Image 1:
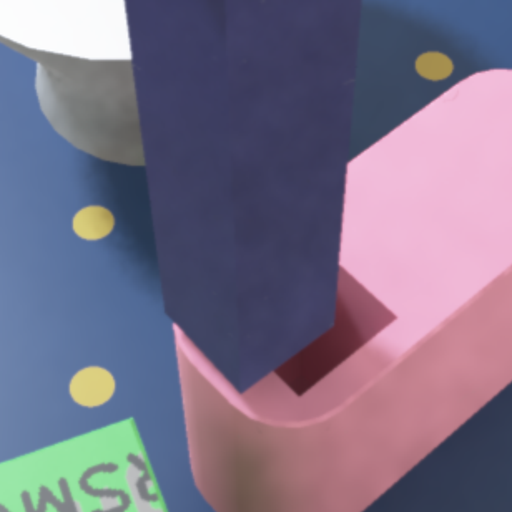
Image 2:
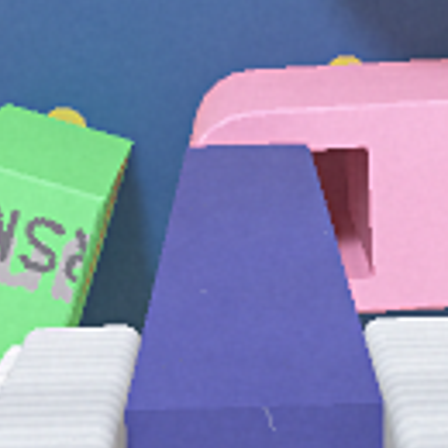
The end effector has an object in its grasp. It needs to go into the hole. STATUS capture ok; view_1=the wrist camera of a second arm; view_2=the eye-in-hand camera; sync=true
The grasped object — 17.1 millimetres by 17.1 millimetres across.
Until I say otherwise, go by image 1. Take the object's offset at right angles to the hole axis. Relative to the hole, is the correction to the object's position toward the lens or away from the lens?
Away from the lens
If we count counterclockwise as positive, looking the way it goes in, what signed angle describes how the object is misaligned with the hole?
-2°
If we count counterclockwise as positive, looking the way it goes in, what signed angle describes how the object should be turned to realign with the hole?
2°
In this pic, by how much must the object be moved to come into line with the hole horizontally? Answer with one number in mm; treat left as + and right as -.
-8 mm
